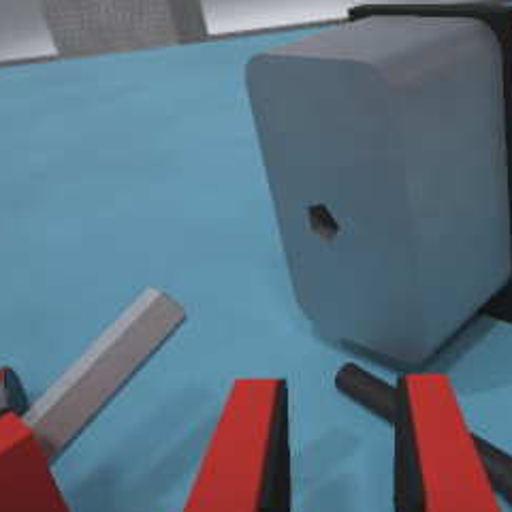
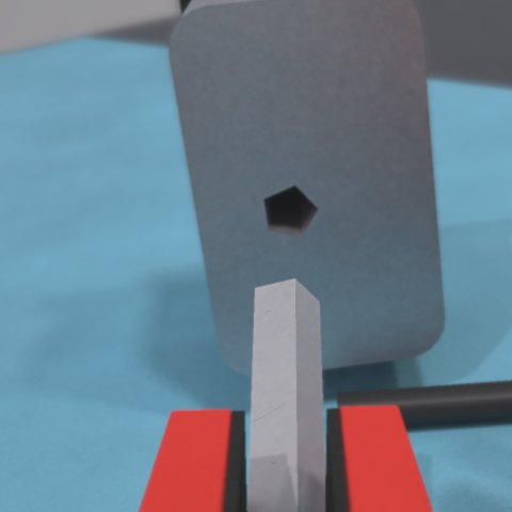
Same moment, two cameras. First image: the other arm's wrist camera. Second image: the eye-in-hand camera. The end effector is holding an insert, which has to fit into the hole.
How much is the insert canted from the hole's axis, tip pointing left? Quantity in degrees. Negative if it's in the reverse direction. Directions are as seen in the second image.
0
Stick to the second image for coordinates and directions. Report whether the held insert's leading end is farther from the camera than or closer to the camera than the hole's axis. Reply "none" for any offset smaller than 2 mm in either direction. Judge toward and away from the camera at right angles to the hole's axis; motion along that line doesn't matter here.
none
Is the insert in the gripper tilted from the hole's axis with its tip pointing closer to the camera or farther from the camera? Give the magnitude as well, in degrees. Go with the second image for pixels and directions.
21° closer
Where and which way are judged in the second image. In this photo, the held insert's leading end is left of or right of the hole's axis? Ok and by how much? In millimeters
1 mm left
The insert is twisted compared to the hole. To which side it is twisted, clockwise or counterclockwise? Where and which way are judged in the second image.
Clockwise
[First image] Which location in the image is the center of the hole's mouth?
(322, 222)
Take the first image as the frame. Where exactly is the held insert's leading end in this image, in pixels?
(171, 301)
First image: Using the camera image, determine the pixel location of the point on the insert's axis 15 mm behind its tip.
(100, 376)
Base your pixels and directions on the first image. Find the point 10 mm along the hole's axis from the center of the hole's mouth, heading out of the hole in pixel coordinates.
(285, 245)
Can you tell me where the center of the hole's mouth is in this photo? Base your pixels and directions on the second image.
(289, 212)
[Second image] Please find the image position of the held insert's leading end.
(284, 299)
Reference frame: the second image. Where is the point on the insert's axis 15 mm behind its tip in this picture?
(284, 401)
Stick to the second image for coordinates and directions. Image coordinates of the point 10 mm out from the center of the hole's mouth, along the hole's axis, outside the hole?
(290, 236)
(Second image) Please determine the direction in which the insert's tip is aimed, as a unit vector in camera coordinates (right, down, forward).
[-0.07, -0.66, 0.75]
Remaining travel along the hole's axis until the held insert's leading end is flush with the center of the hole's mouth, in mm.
34 mm
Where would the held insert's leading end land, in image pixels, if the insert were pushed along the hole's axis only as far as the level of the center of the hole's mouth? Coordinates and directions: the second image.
(284, 203)
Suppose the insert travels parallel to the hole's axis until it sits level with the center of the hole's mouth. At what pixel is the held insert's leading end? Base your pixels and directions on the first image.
(319, 214)
